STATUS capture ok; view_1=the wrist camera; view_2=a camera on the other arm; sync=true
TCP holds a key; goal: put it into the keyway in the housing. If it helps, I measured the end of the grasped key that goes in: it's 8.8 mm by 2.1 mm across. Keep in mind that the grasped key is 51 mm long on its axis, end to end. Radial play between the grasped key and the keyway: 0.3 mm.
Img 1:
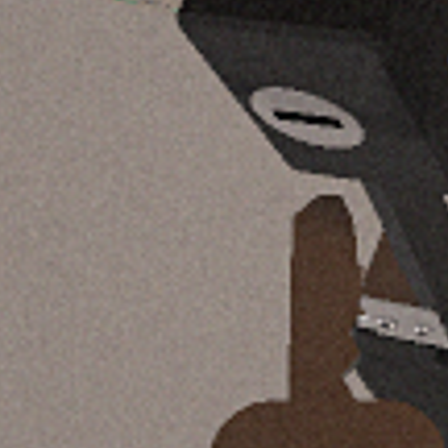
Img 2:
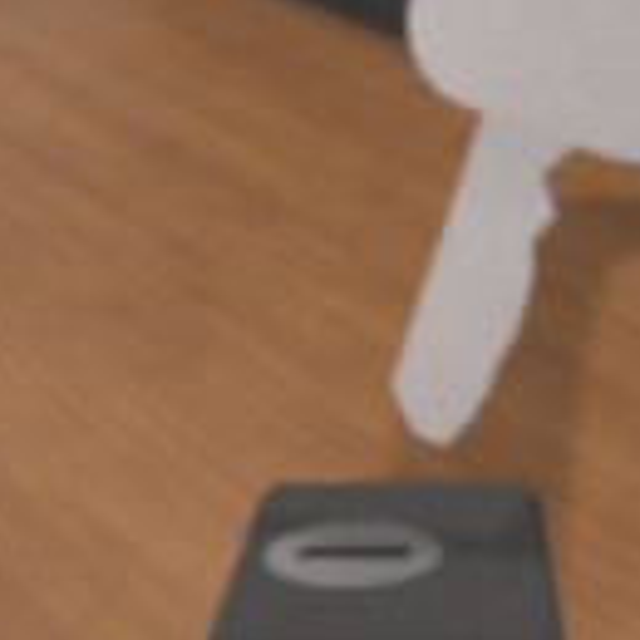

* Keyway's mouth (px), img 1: (307, 118)
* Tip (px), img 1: (330, 198)
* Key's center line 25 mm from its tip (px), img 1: (328, 396)
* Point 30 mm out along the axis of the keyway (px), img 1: (225, 341)
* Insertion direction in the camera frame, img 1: [0.30, -0.90, 0.33]
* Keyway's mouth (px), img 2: (354, 553)
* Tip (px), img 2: (432, 437)
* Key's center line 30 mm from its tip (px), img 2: (557, 79)
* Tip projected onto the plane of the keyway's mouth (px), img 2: (434, 552)
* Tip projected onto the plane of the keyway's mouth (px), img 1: (355, 125)

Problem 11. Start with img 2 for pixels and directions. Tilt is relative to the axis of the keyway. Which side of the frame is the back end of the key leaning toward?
Right

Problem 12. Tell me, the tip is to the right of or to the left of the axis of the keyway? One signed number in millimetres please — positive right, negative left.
6.7

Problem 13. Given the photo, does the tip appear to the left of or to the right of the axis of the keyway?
Right

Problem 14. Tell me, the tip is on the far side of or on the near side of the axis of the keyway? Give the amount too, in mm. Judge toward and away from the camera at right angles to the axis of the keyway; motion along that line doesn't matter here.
Near side, 0.3 mm

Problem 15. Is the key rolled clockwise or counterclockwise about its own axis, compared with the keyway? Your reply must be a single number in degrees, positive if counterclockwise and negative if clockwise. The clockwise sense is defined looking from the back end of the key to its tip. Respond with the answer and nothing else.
-18

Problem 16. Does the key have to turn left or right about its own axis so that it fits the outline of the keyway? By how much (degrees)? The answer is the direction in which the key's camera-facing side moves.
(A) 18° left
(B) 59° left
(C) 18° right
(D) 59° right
C
